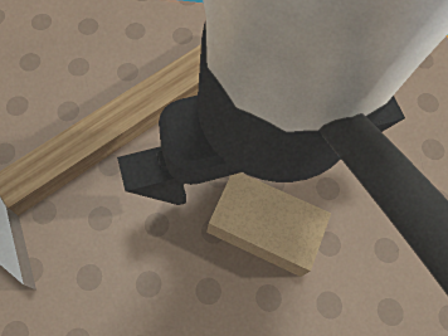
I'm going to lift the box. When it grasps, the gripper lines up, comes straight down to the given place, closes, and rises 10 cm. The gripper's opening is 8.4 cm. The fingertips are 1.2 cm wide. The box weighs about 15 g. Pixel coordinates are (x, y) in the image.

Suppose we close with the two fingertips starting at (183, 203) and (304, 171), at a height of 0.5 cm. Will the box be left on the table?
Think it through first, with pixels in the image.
Way in: clear.
The fingers overlap it by 2.0 cm from their tips.
They meet a corner or a slope.
That's too steep for friction to hold.
Answer: Yes
